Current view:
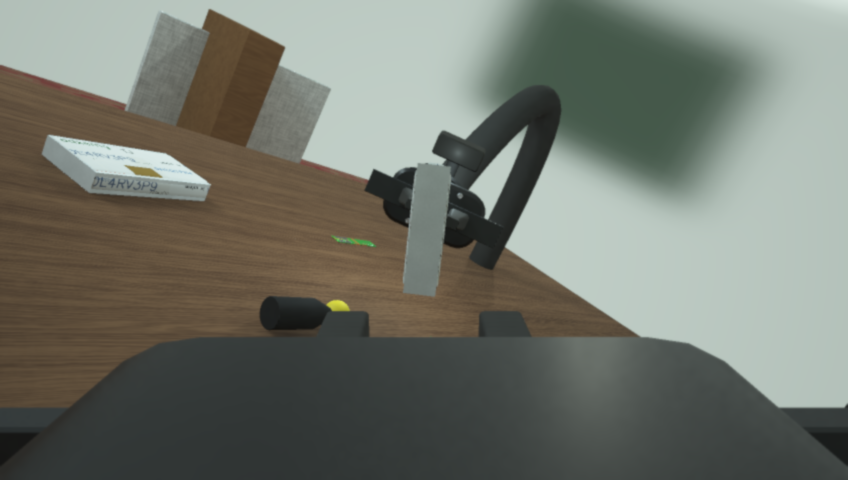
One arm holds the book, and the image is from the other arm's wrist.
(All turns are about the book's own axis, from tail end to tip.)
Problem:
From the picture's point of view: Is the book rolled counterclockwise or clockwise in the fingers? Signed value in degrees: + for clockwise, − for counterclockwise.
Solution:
-17
